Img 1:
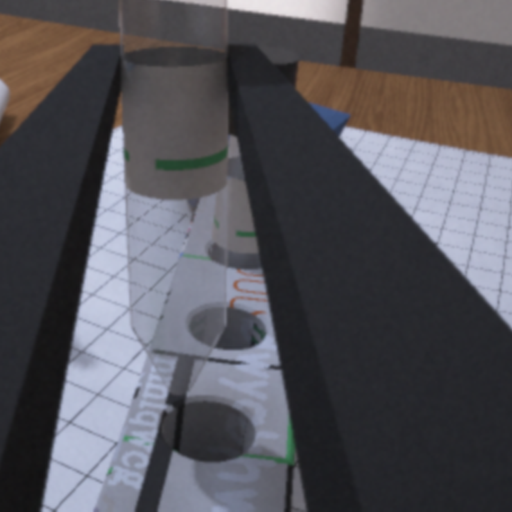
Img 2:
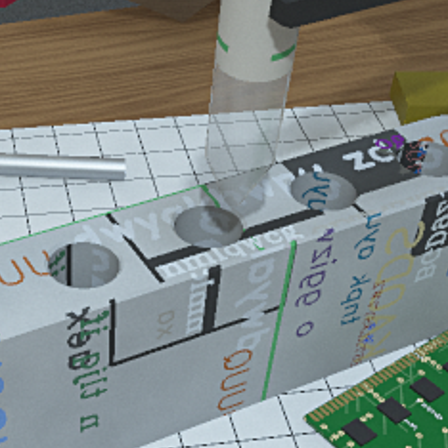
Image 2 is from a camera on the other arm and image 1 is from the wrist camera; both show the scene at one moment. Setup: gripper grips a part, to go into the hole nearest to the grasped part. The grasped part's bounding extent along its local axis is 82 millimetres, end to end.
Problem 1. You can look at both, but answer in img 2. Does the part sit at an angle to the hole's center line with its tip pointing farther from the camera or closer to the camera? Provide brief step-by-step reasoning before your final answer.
Tip at [233, 201]
50 mm back along its center line: [260, 17]
If it were straight, that would be at [260, 2]
The difference has a component of 13.7 px closer to the camera
At about 2.33 px/mm, that's 13.7 / 2.33 = 5.9 mm
Its back end leans asin(5.9 / 50) = 7° that way, so its tip points farther from the camera
Answer: farther
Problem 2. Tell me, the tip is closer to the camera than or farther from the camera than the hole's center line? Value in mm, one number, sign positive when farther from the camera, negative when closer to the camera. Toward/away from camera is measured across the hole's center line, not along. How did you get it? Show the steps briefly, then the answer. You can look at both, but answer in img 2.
Img 2: tip at [233, 201], hole at [208, 223]
Img 1: tip at [179, 388], hole at [209, 427]
Let g be the gap along the axis, d the offset away from img 2's camera, and s the offset to the right in img 2
s ≈ 5.2 mm
In img 2 it looks 6.0 mm out along the axis: 0.79 g + 0.61 d - 0.01 s = 6.0
In img 1 it looks 6.4 mm out along the axis: 0.73 g - 0.41 d - 0.55 s = 6.4
Solving: g = 10.6 mm, d = -3.8 mm
Answer: -3.8
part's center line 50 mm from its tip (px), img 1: [175, 124]
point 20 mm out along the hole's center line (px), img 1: [220, 346]
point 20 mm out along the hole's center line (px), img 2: [216, 156]
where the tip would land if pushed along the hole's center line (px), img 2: [228, 235]
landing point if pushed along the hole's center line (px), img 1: [174, 429]
